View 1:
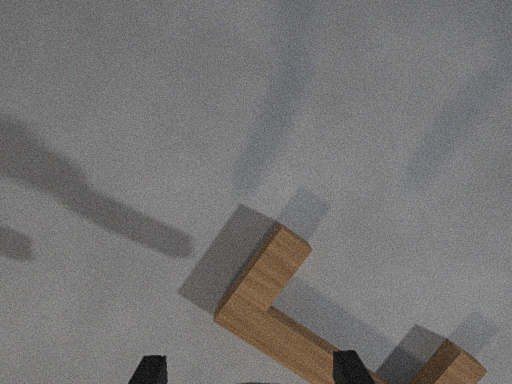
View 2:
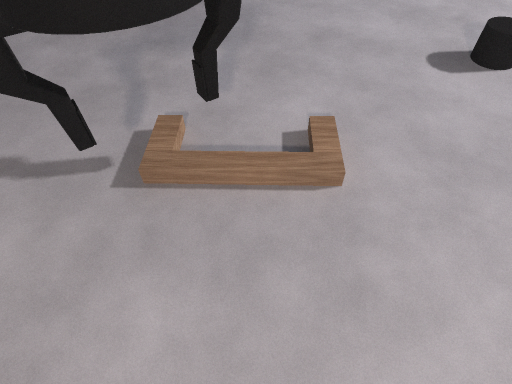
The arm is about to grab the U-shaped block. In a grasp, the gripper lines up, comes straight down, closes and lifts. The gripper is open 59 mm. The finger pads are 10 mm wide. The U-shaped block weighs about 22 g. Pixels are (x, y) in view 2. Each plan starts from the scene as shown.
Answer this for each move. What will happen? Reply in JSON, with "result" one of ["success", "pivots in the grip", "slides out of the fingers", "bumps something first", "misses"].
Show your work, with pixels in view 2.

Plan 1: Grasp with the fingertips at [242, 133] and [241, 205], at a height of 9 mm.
Way in: clear.
The fingers overlap it by 3 mm from their tips.
Width at the pads: 16 mm
Once gripped, the pads press on it head-on.
Weight: about 22 g
Center of mass: [243, 156], 10 mm horizontally from the middle of where it's gripped
The pads can hold that.
Answer: {"result": "success"}

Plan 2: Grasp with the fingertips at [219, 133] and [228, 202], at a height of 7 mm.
Way in: clear.
The fingers overlap it by 5 mm from their tips.
Width at the pads: 18 mm
Once gripped, the pads press on it about 10° from head-on.
Weight: about 22 g
Center of mass: [243, 156], 15 mm horizontally from the middle of where it's gripped
The pads can hold that.
Answer: {"result": "success"}

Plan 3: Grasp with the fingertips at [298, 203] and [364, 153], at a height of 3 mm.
Way in: clear.
The fingers overlap it by 9 mm from their tips.
They meet a corner or a slope.
That's too steep for friction to hold.
Answer: {"result": "slides out of the fingers"}

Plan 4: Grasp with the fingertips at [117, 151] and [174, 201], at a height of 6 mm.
Way in: clear.
The fingers overlap it by 6 mm from their tips.
They meet a corner or a slope.
That's too steep for friction to hold.
Answer: {"result": "slides out of the fingers"}

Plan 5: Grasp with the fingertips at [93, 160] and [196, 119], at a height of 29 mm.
Way in: clear.
Between the pads: nothing. They close 18 mm short of it.
Answer: {"result": "misses"}

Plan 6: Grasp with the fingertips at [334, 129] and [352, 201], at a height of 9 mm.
Way in: a finger hits the U-shaped block at [336, 127].
Answer: {"result": "bumps something first"}

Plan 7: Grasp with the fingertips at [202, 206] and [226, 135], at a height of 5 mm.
Way in: clear.
The fingers overlap it by 6 mm from their tips.
Width at the pads: 17 mm
Once gripped, the pads press on it about 5° from head-on.
Weight: about 22 g
Center of mass: [243, 156], 19 mm horizontally from the middle of where it's gripped
The pads can hold that.
Answer: {"result": "success"}

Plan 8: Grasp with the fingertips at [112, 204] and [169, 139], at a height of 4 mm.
Way in: a finger hits the U-shaped block at [161, 129].
Answer: {"result": "bumps something first"}
